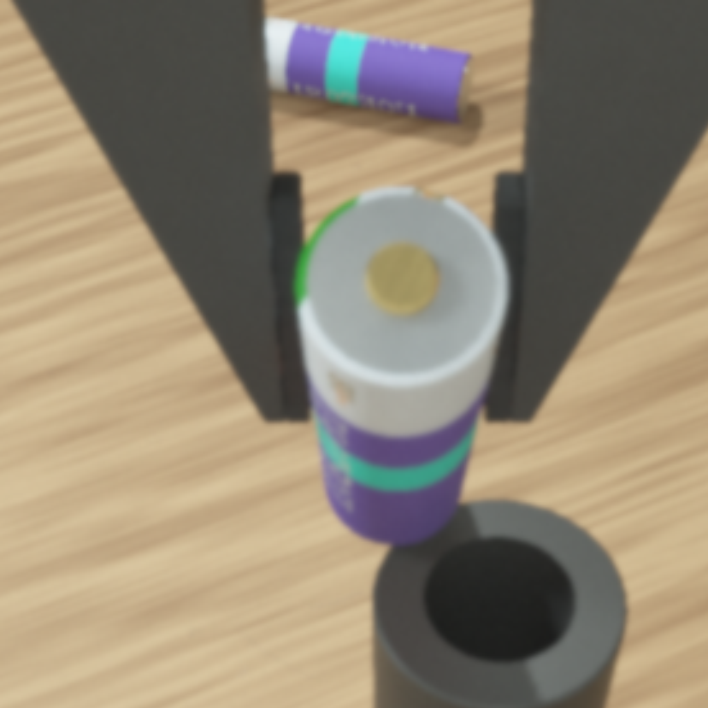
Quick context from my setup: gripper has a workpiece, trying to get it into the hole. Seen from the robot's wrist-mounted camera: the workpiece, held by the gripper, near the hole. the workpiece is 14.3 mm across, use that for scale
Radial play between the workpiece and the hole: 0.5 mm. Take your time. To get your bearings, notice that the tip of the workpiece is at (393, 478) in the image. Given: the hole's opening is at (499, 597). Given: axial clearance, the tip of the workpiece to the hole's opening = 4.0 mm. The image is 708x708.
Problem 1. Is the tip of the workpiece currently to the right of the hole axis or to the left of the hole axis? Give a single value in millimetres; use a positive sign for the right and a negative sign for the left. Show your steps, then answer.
Bottom at (393, 478), hole at (499, 597)
Gap along the axis ≈ 4.0 mm
Pushed straight in, it lands at (393, 502)
Its miss has a component of 111.2 px to the left
Scale that way ≈ 9.79 px/mm
Offset = 111.2 / 9.79 = 11.4 mm
Answer: -11.4
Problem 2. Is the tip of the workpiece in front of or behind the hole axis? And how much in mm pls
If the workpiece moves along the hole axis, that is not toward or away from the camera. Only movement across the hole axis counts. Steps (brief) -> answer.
Bottom at (393, 478), hole at (499, 597)
Gap along the axis ≈ 4.0 mm
Pushed straight in, it lands at (393, 502)
Its miss has a component of 89.6 px away from the viewer
Scale that way ≈ 7.92 px/mm
Offset = 89.6 / 7.92 = 11.3 mm
Answer: Behind, 11.3 mm
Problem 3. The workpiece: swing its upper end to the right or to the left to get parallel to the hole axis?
Left
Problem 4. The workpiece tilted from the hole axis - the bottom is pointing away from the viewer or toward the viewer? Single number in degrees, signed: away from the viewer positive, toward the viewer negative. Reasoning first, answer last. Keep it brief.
If it were straight, the workpiece would be seen about 39° from end-on
It's seen about 15° from end-on
Its upper end leans 39 - 15 = 24° toward the viewer, so its bottom points away from the viewer
Answer: 24
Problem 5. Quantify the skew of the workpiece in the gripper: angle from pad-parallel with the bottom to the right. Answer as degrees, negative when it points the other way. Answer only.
-1
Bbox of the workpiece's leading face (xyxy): [324, 411, 463, 546]
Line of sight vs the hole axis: 34°
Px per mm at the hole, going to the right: 10.0
